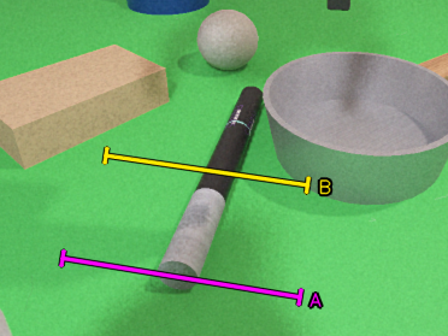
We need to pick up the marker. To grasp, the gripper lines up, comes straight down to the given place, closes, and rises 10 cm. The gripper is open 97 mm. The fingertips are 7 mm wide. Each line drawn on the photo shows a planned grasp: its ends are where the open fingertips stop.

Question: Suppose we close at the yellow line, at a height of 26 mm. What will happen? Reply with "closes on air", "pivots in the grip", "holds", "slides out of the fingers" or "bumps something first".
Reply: closes on air
